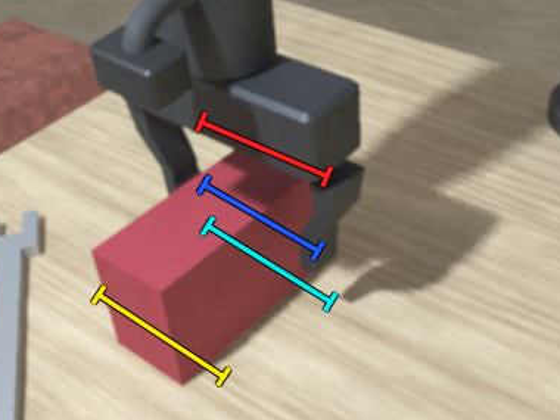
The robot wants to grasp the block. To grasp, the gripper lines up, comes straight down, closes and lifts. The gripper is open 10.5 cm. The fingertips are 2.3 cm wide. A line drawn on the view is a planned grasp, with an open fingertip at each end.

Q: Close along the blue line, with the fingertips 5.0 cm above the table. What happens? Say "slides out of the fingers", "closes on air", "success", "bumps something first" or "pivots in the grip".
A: success
